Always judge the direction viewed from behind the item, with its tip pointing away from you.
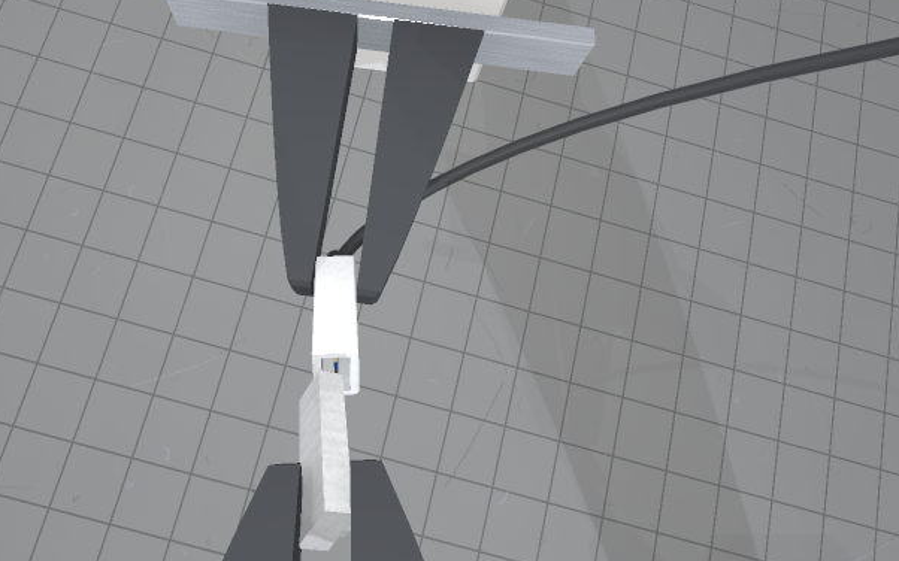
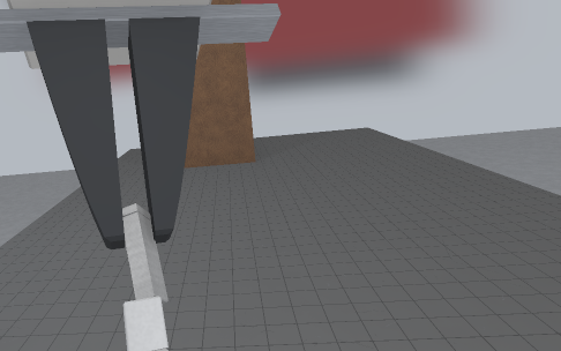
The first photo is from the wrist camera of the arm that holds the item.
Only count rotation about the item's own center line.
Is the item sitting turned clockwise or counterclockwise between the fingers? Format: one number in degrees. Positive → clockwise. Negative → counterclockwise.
+25
